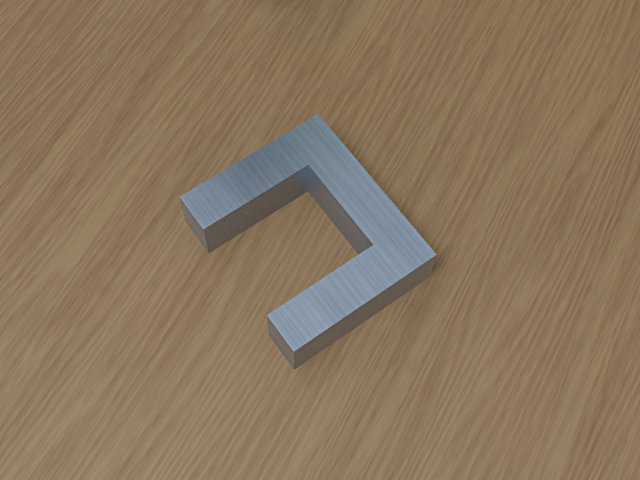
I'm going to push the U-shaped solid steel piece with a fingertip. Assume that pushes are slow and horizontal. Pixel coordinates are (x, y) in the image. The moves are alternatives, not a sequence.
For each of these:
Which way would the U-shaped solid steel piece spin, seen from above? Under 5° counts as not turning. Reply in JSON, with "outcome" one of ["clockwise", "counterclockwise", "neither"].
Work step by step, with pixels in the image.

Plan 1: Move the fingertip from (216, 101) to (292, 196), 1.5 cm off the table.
Center of mass: (318, 229)
The line of the push goes through the center of mass.
That leaves almost no lever to turn it.
Answer: {"outcome": "neither"}

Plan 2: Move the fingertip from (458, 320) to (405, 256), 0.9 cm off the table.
Center of mass: (318, 229)
Looking along the push, its line passes 2.8 cm right of the center of mass.
Pushing on the right turns it counterclockwise.
Answer: {"outcome": "counterclockwise"}

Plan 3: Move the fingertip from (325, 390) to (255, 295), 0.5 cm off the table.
Center of mass: (318, 229)
Looking along the push, its line passes 4.4 cm left of the center of mass.
Pushing on the left turns it clockwise.
Answer: {"outcome": "clockwise"}

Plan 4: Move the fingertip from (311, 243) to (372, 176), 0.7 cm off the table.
Center of mass: (318, 229)
The line of the push goes through the center of mass.
That leaves almost no lever to turn it.
Answer: {"outcome": "neither"}

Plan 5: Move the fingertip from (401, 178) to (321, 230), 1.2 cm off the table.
Center of mass: (318, 229)
The line of the push goes through the center of mass.
That leaves almost no lever to turn it.
Answer: {"outcome": "neither"}

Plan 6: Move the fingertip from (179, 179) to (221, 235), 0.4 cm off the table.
Center of mass: (318, 229)
Looking along the push, its line passes 3.9 cm right of the center of mass.
Pushing on the right turns it counterclockwise.
Answer: {"outcome": "counterclockwise"}
